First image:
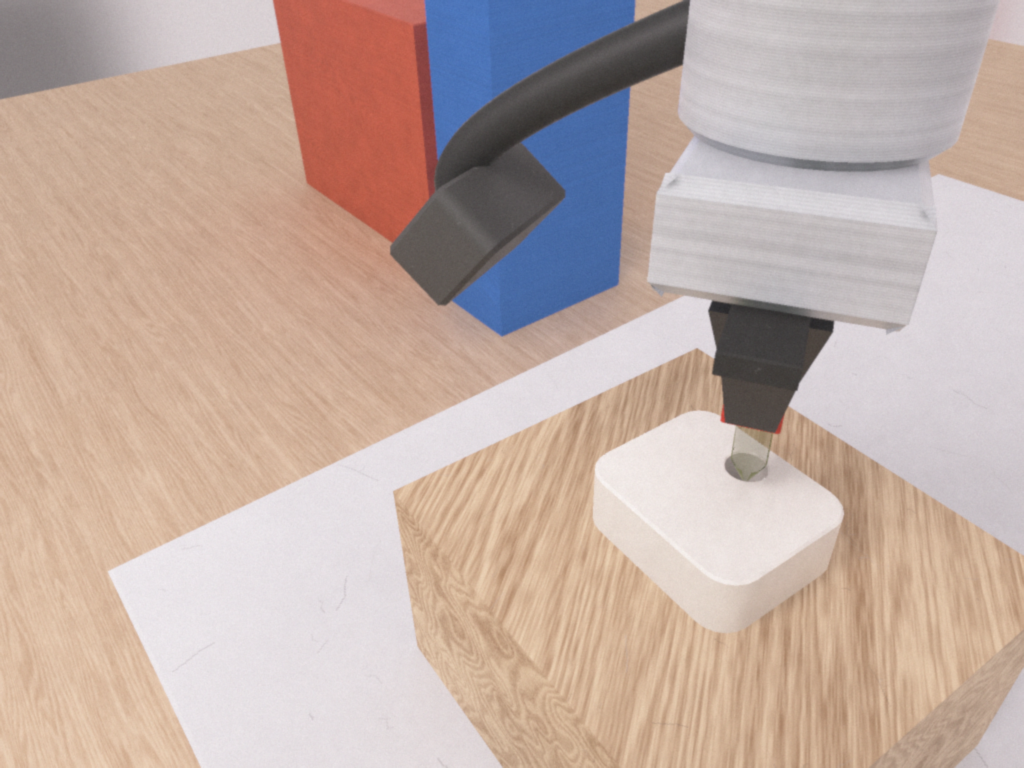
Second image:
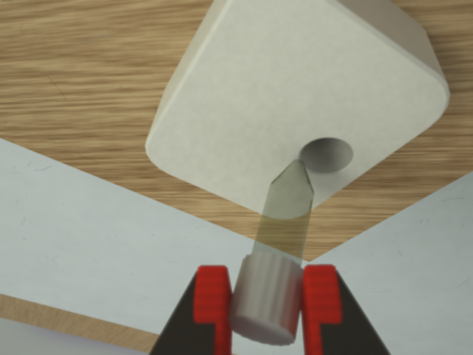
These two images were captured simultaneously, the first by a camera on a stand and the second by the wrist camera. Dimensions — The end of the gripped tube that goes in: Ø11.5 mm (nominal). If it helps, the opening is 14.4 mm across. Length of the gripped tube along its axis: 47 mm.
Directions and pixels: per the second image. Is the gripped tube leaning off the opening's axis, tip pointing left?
no

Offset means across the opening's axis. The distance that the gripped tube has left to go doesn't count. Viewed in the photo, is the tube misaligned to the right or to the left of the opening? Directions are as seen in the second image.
Left

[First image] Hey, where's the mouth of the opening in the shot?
(746, 466)

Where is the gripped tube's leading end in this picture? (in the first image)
(745, 477)

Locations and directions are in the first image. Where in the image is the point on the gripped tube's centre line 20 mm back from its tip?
(752, 438)

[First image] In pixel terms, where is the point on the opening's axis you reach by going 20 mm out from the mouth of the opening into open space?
(755, 420)

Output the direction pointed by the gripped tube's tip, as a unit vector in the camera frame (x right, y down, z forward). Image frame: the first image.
[0.09, 0.69, 0.72]

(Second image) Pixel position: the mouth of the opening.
(326, 157)

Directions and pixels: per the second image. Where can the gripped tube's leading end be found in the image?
(298, 162)

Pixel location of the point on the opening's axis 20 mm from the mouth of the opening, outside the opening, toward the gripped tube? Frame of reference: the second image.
(330, 218)

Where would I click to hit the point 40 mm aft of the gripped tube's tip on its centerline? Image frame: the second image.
(267, 298)

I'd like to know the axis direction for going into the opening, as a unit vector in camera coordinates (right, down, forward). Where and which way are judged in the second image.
[0.10, -0.76, 0.64]

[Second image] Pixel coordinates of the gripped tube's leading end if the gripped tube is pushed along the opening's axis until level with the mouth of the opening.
(298, 158)

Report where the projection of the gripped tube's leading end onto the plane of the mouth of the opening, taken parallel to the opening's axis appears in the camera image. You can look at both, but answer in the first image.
(745, 481)

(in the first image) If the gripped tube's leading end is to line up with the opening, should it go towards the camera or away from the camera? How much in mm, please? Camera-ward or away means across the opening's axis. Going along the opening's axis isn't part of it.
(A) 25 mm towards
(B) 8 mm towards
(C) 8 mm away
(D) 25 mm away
C

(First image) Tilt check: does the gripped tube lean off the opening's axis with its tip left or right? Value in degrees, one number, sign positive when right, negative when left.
1
